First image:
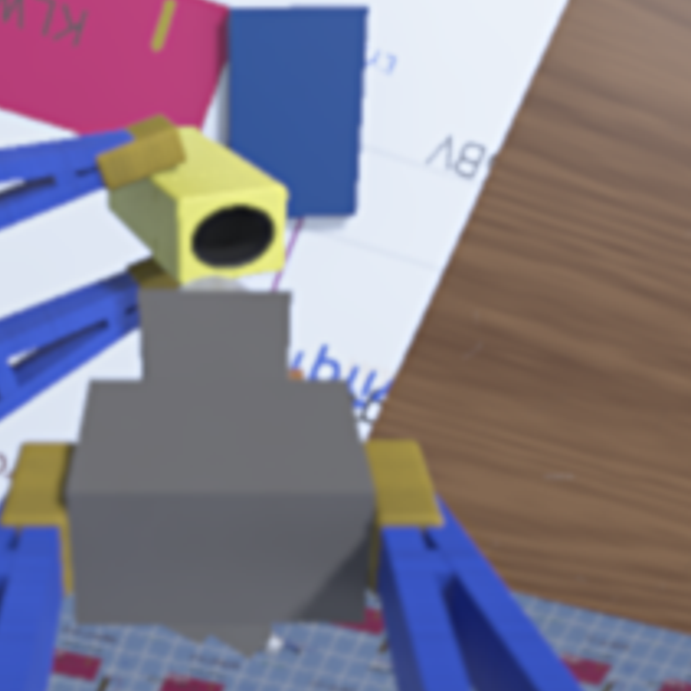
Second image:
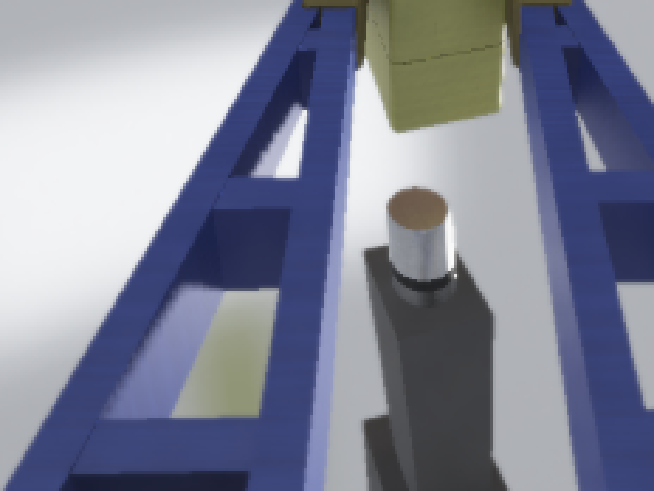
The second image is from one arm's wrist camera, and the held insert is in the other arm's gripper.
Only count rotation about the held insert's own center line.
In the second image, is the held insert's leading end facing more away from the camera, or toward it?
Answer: toward
